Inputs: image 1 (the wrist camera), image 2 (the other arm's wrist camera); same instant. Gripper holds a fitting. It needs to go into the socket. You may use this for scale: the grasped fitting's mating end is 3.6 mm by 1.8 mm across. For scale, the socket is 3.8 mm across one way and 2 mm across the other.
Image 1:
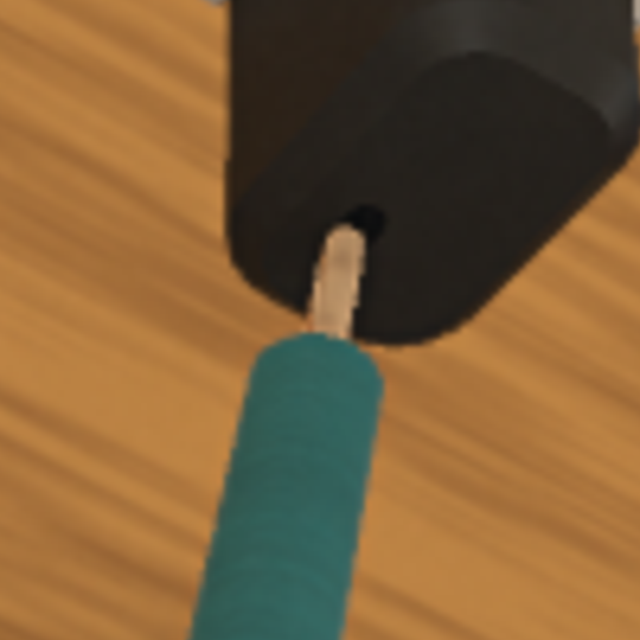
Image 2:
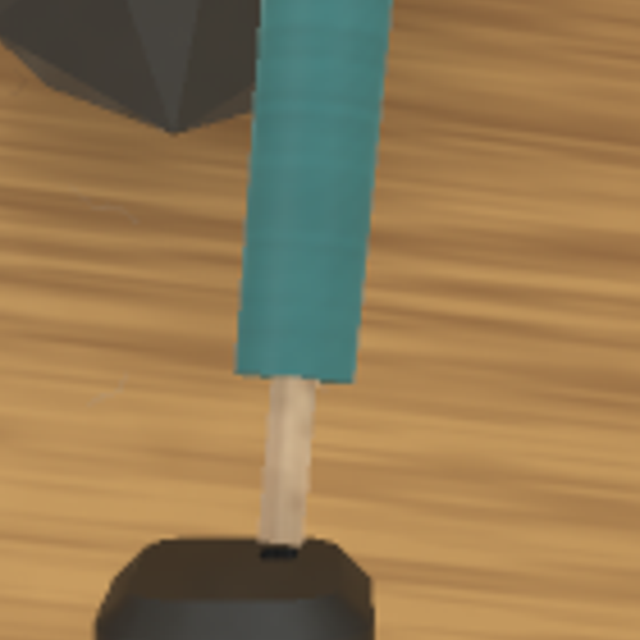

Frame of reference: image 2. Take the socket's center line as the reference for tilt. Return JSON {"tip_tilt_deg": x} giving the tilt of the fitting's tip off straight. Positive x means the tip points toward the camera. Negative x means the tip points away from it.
{"tip_tilt_deg": 9}
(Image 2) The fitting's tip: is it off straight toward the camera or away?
Toward, by 9°.
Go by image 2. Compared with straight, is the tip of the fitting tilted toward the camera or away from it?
The tip is tilted 9° toward the camera.
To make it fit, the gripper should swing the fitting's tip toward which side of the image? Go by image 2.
Right
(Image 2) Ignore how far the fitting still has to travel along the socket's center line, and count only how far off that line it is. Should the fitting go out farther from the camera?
No
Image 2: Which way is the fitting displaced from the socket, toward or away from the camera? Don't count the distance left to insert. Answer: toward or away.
away
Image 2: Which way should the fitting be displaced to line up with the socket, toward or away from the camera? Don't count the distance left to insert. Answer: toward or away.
toward
